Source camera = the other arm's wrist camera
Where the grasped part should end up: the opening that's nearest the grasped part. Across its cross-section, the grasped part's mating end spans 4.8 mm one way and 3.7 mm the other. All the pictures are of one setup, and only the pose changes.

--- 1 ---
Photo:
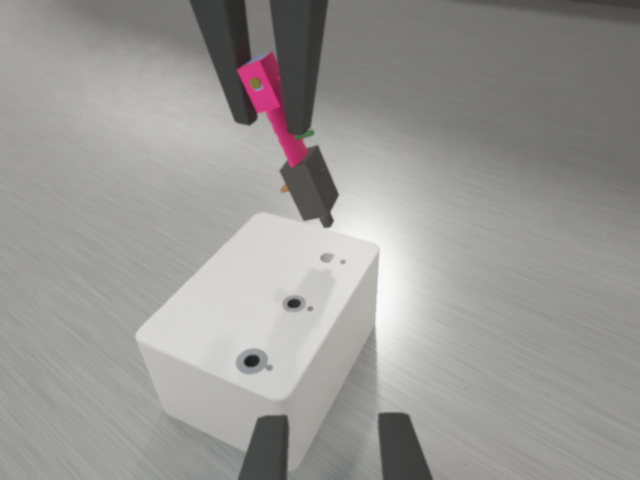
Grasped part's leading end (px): (329, 224)
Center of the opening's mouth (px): (327, 257)
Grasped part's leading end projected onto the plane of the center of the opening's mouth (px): (330, 250)

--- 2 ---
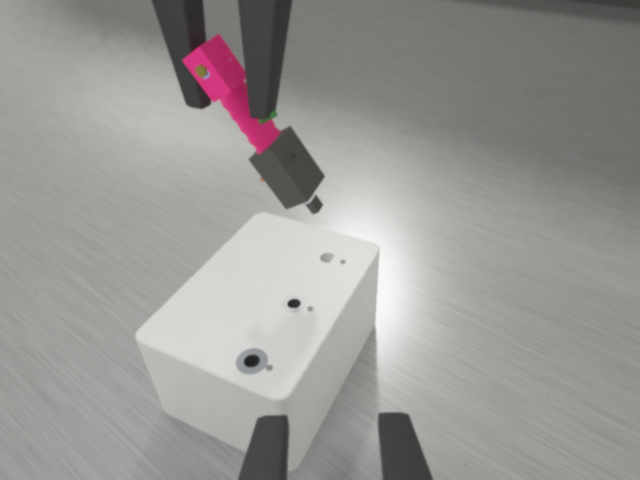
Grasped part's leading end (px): (318, 209)
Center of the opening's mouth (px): (327, 257)
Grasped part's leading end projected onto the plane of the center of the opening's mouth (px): (320, 263)

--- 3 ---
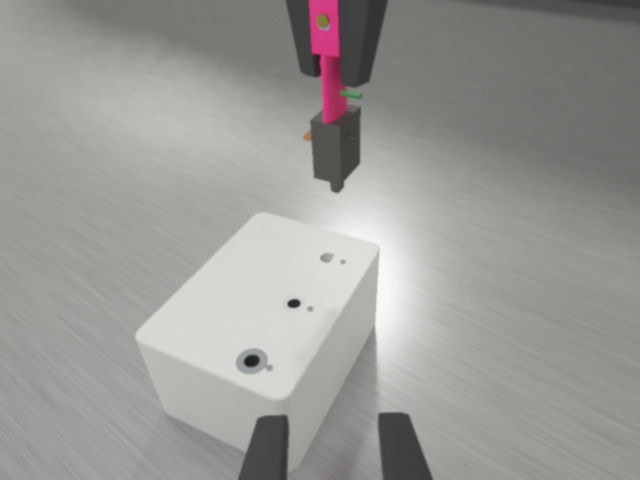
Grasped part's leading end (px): (337, 189)
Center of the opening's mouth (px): (327, 257)
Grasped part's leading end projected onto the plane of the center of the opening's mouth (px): (338, 251)

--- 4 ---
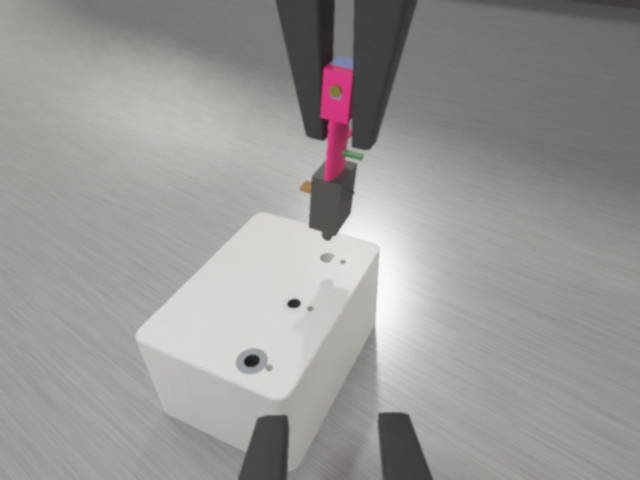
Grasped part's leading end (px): (328, 236)
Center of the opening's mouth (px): (327, 257)
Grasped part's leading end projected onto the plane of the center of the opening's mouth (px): (329, 260)

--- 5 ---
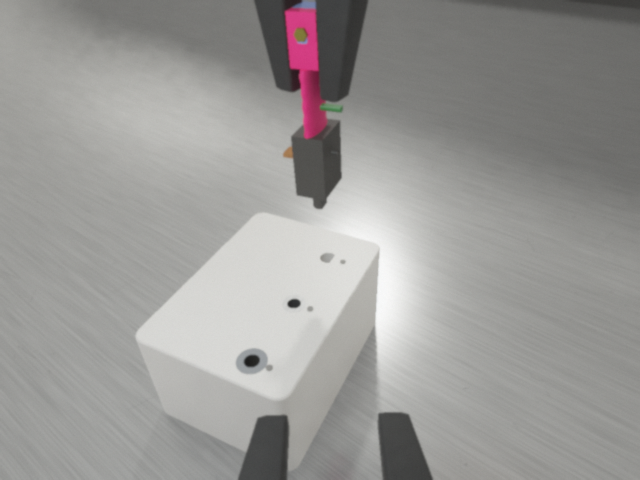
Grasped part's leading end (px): (320, 205)
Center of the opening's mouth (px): (327, 257)
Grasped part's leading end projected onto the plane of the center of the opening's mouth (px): (322, 263)

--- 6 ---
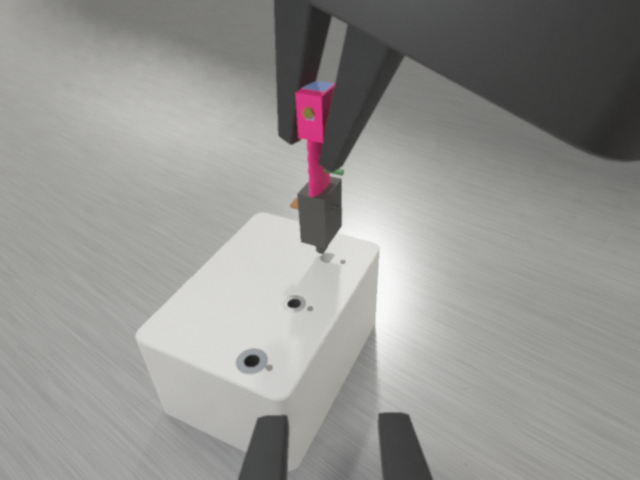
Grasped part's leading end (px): (322, 249)
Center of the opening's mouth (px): (327, 257)
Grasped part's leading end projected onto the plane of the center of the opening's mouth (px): (322, 254)

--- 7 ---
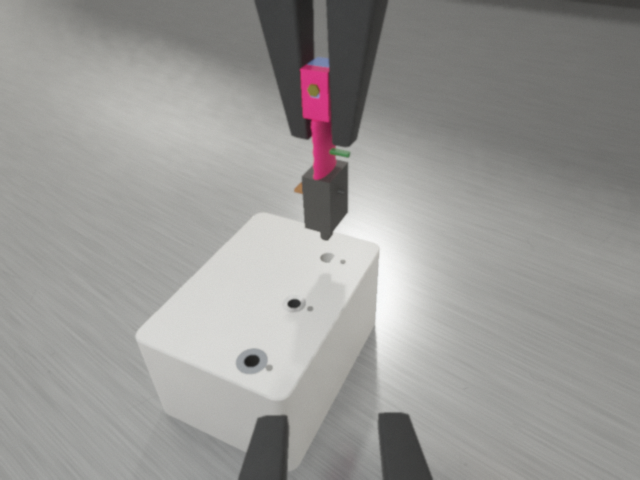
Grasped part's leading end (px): (327, 236)
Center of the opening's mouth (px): (327, 257)
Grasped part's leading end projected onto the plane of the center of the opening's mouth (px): (327, 257)

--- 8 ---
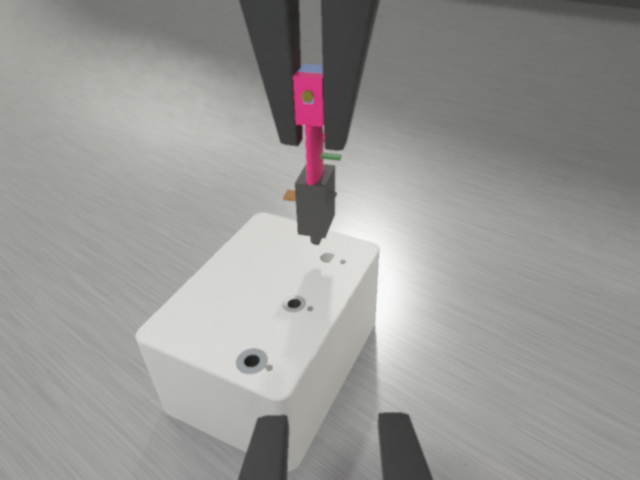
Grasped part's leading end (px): (317, 241)
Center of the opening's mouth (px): (327, 257)
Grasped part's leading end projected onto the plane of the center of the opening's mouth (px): (318, 257)
